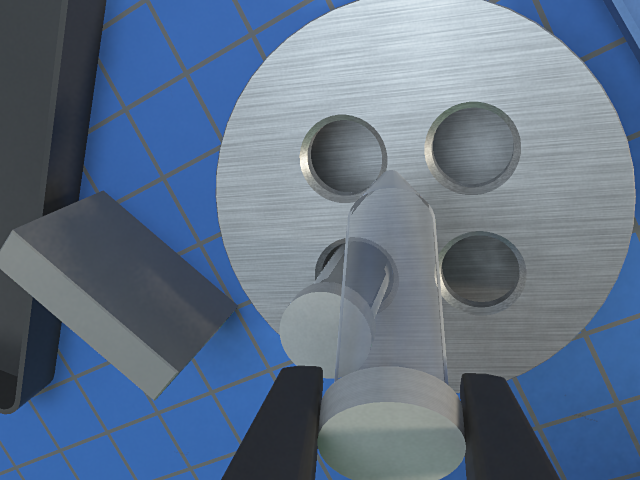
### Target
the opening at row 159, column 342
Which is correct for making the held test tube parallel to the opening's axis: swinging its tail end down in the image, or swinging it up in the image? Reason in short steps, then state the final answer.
Tip at (391, 178)
50 mm back along its center line: (390, 314)
If it were straight, that would be at (355, 232)
The difference has a component of 86.9 px down in the image
At about 4.6 px/mm, that's 86.9 / 4.6 = 18.9 mm
Its tail end leans asin(18.9 / 50) = 22° that way, so its tip points up in the image
=> up
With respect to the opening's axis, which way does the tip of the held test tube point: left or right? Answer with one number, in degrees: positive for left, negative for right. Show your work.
Tip at (391, 178)
50 mm back along its center line: (390, 314)
If it were straight, that would be at (355, 232)
The difference has a component of 34.8 px right
At about 4.88 px/mm, that's 34.8 / 4.88 = 7.1 mm
Its tail end leans asin(7.1 / 50) = 8° that way, so its tip points left
=> 8
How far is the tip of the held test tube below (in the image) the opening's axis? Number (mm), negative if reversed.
-2.3
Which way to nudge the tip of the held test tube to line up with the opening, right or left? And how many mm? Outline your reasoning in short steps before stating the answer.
Tip at (391, 178), opening at (342, 159)
Gap along the axis ≈ 33.3 mm
Pushed straight in, it lands at (406, 155)
Its miss has a component of 63.2 px right
Scale that way ≈ 3.16 px/mm
Offset = 63.2 / 3.16 = 20.0 mm
=> left, 20.0 mm
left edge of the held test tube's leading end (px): (380, 178)
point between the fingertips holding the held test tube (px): (391, 378)
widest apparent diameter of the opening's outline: 77 px
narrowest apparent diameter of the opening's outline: 74 px
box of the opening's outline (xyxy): [305, 121, 381, 196]
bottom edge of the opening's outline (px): (342, 197)
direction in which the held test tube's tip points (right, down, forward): [0.09, -0.63, 0.77]
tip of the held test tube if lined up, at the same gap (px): (317, 182)
